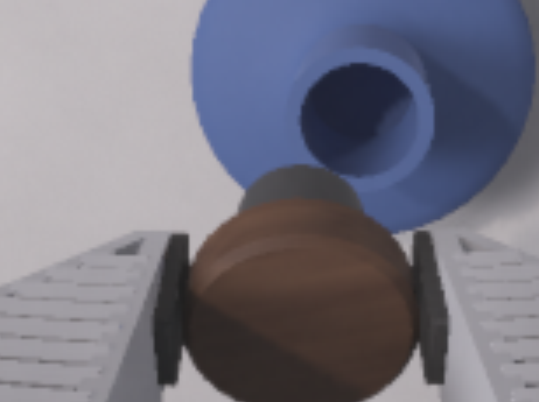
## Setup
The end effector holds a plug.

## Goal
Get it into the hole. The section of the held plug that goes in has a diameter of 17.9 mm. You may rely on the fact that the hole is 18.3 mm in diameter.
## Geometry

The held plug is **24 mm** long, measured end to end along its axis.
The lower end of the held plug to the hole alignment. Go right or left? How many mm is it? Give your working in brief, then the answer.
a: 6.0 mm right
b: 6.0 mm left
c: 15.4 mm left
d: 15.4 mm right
Leading end at (300, 219), hole at (359, 121)
Gap along the axis ≈ 29.0 mm
Pushed straight in, it lands at (314, 154)
Its miss has a component of 38.9 px left
Scale that way ≈ 6.52 px/mm
Offset = 38.9 / 6.52 = 6.0 mm
Answer: a
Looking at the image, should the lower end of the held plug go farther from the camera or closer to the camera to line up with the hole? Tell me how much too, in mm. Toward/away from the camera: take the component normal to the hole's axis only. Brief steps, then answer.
Leading end at (300, 219), hole at (359, 121)
Gap along the axis ≈ 29.0 mm
Pushed straight in, it lands at (314, 154)
Its miss has a component of 39.8 px farther from the camera
Scale that way ≈ 6.22 px/mm
Offset = 39.8 / 6.22 = 6.4 mm
Answer: closer, 6.4 mm
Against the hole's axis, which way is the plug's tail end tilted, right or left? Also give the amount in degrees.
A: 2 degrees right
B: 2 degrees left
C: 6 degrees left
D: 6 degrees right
D
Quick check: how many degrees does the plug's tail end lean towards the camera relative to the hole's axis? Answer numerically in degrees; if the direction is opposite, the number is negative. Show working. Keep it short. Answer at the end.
Leading end at (300, 219)
20 mm back along its center line: (300, 314)
If it were straight, that would be at (285, 282)
The difference has a component of 31.0 px farther from the camera
At about 8.26 px/mm, that's 31.0 / 8.26 = 3.8 mm
Its tail end leans asin(3.8 / 20) = 11° that way, so its leading end points closer to the camera
Answer: -11
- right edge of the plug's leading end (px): (362, 224)
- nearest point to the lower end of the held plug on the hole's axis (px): (355, 178)
